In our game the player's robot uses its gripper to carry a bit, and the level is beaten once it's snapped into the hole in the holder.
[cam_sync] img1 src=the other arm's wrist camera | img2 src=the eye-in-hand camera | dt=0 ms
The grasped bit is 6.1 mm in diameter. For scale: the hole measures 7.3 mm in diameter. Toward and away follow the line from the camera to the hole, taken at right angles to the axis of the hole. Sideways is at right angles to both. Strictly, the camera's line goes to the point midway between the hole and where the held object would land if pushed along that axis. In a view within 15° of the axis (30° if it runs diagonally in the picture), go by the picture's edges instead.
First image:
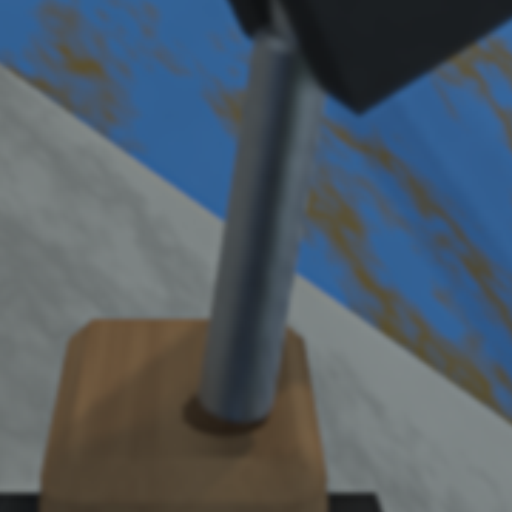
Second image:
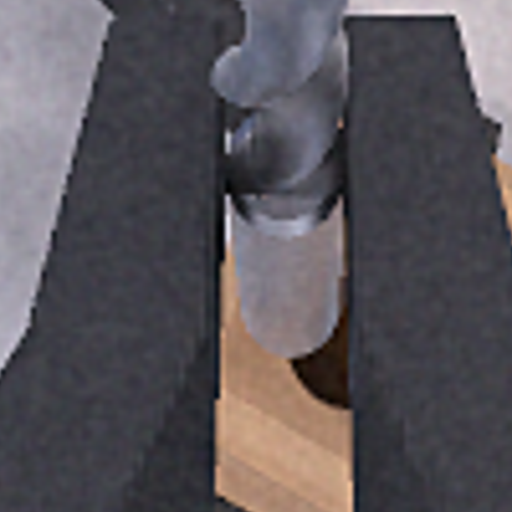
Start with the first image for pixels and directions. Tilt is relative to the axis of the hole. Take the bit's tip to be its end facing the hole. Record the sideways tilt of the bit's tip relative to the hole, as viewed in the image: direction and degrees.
Left, 8°
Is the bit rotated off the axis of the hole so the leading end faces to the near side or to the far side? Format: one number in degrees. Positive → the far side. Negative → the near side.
3
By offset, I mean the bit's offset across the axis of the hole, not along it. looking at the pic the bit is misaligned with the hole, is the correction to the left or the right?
to the left
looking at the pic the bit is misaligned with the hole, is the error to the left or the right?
to the right
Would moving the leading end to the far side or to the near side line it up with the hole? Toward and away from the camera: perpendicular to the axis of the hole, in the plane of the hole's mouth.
Far side
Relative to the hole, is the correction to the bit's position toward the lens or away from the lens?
Away from the lens
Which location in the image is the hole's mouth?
(225, 410)
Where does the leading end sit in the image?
(233, 404)
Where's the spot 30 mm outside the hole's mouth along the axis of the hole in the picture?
(226, 69)
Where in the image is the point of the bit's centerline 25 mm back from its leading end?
(281, 118)
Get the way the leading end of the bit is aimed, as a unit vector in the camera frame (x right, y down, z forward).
[-0.14, 0.96, 0.26]
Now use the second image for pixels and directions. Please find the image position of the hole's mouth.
(346, 339)
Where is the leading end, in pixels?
(290, 301)
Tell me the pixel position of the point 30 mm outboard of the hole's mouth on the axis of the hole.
(413, 160)
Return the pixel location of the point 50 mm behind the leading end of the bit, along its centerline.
(280, 59)
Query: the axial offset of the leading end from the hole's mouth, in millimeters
3 mm
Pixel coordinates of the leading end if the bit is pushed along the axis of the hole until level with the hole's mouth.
(285, 317)
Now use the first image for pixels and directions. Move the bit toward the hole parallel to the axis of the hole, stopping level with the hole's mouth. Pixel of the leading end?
(233, 436)
